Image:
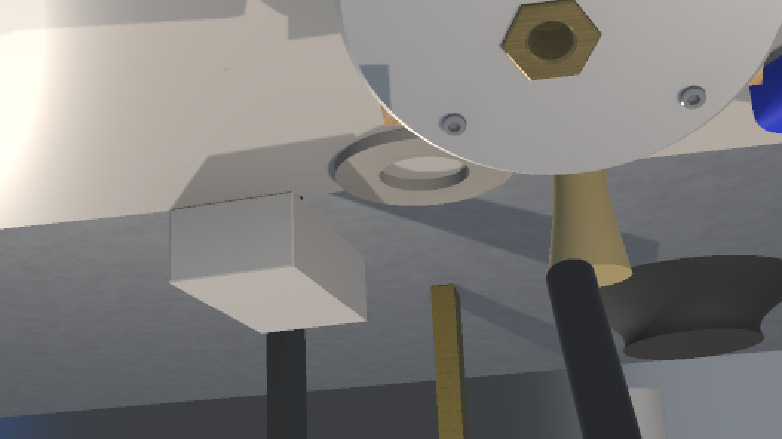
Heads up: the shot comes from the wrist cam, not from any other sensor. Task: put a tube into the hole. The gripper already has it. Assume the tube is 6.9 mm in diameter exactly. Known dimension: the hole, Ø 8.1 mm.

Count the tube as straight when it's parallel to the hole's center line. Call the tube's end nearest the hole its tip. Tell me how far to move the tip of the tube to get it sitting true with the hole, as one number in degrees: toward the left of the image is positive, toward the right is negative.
-6.3°
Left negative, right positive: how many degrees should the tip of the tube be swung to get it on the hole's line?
6.3°
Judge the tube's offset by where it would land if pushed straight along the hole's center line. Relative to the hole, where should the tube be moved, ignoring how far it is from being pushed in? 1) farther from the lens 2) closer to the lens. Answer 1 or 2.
2
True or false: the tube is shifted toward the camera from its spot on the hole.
False
